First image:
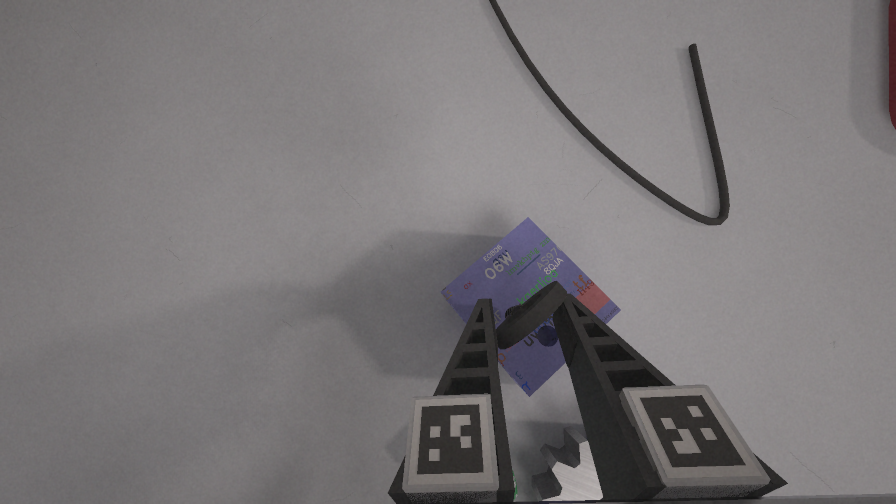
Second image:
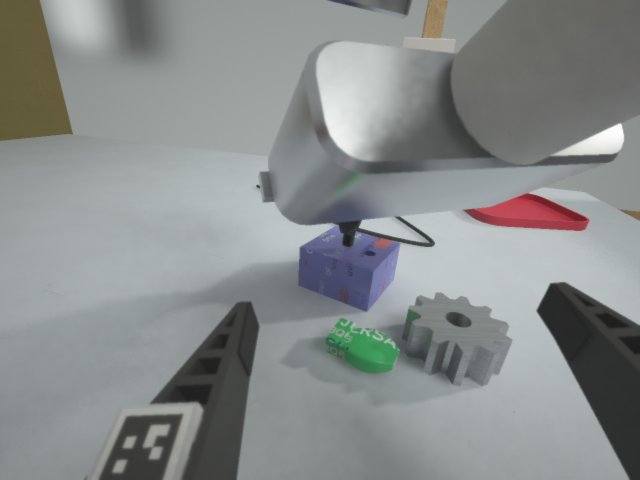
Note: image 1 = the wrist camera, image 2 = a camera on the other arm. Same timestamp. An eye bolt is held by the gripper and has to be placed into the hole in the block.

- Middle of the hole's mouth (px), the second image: [369, 253]
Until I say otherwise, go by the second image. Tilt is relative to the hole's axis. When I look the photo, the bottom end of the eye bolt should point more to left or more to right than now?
right
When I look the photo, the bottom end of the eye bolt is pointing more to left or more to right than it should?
left
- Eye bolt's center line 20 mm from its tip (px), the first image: [526, 315]
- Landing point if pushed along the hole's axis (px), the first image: [513, 316]
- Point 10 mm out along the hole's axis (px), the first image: [554, 336]
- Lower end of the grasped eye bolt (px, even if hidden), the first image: [514, 316]
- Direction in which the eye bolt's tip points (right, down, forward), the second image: [-0.12, 0.89, 0.45]
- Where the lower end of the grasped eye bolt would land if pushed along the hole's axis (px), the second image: [346, 250]
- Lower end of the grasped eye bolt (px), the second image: [347, 244]
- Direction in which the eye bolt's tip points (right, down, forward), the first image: [0.01, 0.21, 0.98]
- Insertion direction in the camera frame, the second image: [-0.06, 0.90, 0.43]
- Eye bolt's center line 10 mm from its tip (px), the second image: [349, 231]
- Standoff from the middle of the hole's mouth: 4.0 mm
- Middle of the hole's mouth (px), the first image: [547, 336]
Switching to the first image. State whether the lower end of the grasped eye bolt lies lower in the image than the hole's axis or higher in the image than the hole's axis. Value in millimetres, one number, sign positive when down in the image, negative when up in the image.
-7.6
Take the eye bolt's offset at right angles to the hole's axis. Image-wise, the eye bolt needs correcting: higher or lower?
Lower
